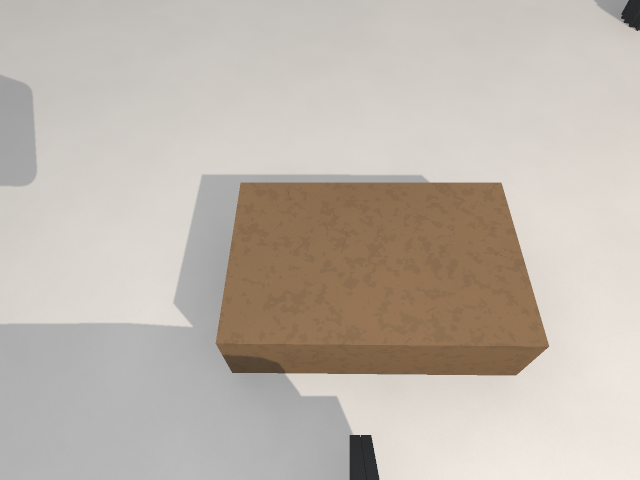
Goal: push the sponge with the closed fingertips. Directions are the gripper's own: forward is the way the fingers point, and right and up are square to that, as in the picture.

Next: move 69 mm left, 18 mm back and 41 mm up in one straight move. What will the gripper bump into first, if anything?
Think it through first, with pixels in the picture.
Path of the gripper's tip: [360, 465] to [85, 358]
Height above the table: 8 mm to 49 mm
Nothing is in the way.
Answer: Nothing
